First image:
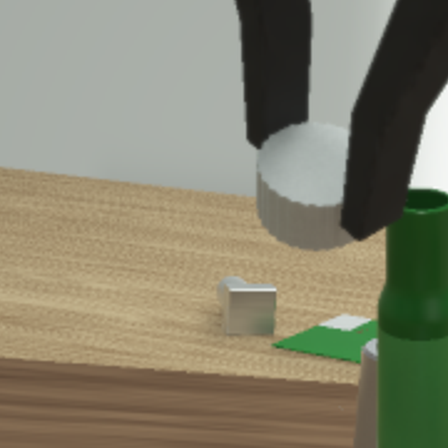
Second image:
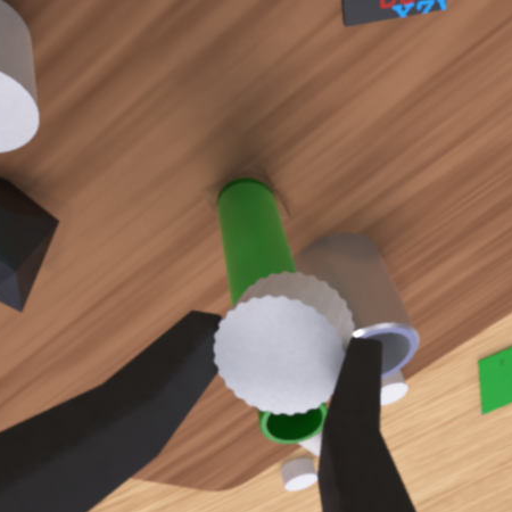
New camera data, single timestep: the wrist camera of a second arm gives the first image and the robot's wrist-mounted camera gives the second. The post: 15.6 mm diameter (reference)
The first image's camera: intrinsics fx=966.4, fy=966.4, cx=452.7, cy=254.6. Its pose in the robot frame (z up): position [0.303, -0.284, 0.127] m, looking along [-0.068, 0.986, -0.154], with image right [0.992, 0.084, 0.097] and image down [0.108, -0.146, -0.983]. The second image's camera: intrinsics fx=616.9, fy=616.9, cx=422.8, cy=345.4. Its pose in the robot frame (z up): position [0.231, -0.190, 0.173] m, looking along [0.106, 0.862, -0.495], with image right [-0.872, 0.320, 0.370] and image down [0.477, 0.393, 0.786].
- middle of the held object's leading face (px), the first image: [315, 208]
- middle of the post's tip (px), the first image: [420, 199]
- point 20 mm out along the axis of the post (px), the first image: [422, 111]
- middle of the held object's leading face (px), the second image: [295, 328]
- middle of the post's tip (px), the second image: [294, 421]
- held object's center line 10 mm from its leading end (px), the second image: [282, 352]
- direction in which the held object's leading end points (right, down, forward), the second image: [0.03, -0.42, 0.91]
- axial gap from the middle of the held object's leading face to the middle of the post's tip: 7.6 mm
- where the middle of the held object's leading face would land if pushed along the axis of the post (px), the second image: [288, 304]
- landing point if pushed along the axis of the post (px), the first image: [316, 244]
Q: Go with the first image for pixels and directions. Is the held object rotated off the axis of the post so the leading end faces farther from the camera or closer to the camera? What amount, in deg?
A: farther, 24.6 deg
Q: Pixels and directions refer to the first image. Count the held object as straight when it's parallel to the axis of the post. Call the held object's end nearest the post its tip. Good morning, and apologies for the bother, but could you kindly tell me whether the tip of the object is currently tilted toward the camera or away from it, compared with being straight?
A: Away
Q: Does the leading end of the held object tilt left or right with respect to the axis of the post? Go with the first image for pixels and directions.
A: left
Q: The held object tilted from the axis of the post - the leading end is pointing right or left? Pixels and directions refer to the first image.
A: left
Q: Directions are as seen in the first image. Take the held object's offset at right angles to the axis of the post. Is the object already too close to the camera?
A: Yes
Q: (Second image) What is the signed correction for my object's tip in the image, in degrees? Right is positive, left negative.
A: -18.2°
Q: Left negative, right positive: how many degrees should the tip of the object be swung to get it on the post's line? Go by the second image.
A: -18.2°
